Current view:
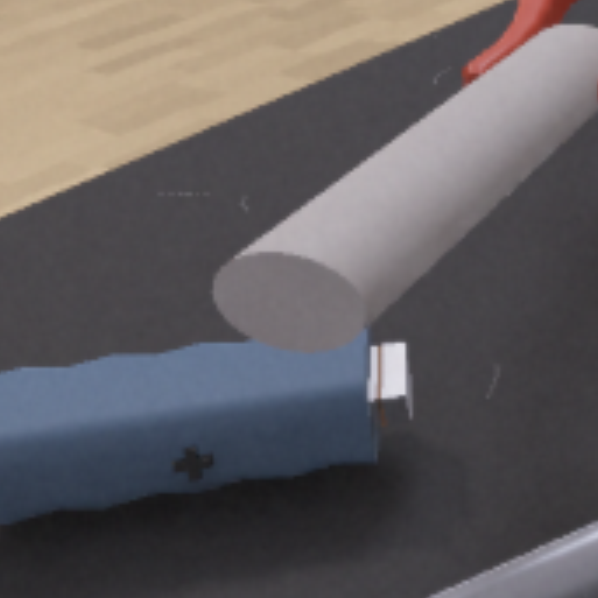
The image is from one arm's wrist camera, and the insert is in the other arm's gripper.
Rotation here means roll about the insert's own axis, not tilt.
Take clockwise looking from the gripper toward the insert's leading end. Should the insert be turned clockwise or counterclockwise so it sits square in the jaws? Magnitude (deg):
clockwise, 4.5 deg

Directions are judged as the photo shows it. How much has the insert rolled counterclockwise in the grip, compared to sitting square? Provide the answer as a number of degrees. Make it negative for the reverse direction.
-4.5

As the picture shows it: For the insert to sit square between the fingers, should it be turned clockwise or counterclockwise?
counterclockwise
